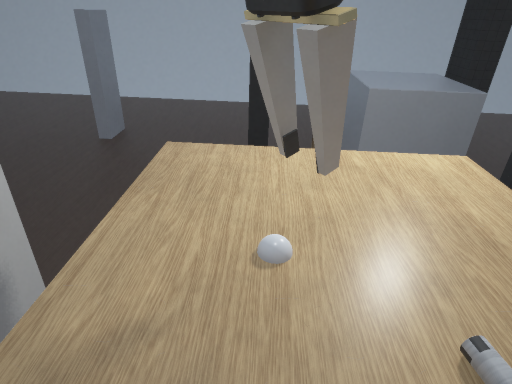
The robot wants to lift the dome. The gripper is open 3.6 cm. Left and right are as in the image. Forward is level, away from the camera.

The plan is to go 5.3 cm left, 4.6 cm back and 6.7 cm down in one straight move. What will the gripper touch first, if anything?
Nothing
